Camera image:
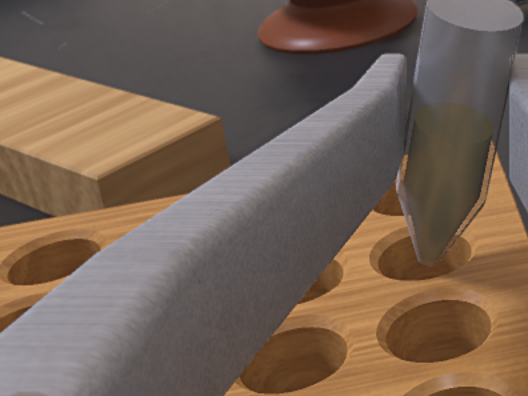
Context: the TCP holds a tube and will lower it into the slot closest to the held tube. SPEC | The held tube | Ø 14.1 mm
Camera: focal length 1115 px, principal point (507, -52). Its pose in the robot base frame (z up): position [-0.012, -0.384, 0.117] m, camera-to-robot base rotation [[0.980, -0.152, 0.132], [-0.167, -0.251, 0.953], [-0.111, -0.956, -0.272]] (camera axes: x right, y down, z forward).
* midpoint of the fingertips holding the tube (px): (458, 100)
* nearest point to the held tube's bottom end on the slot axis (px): (422, 239)
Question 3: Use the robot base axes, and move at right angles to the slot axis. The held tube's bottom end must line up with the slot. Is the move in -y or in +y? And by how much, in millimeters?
+y, 6.3 mm
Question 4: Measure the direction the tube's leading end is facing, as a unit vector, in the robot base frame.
[-0.27, 0.13, -0.95]
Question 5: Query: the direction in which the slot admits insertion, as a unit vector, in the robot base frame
[0.00, 0.00, -1.00]
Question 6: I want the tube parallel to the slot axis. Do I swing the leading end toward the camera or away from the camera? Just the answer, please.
toward
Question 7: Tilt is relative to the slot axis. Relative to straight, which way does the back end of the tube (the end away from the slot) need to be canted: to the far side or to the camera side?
Far side
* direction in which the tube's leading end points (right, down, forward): [-0.18, 0.92, 0.35]
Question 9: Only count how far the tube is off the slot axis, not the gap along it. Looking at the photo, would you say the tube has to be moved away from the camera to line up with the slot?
Yes
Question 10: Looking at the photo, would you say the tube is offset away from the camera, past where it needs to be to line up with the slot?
No
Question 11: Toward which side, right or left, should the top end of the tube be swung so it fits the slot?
left
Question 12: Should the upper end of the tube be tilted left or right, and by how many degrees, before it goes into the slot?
Left, 16 degrees
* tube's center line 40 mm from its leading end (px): (471, 32)
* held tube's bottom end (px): (428, 259)
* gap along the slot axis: 1.9 mm
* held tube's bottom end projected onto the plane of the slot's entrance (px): (430, 269)
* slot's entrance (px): (423, 249)
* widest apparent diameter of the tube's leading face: 22 px
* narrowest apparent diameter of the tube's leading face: 14 px
